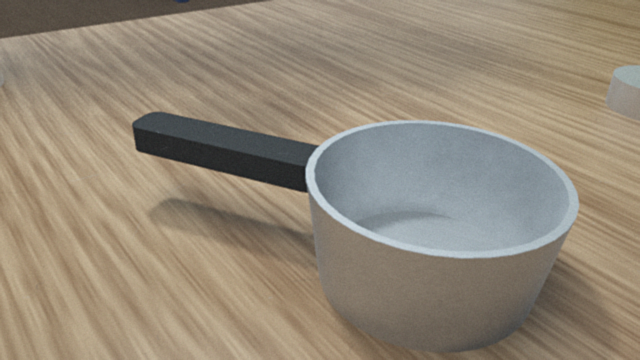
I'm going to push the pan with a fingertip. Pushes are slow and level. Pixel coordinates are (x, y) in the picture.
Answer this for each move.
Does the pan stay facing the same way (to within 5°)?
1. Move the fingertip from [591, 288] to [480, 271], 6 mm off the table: Yes.
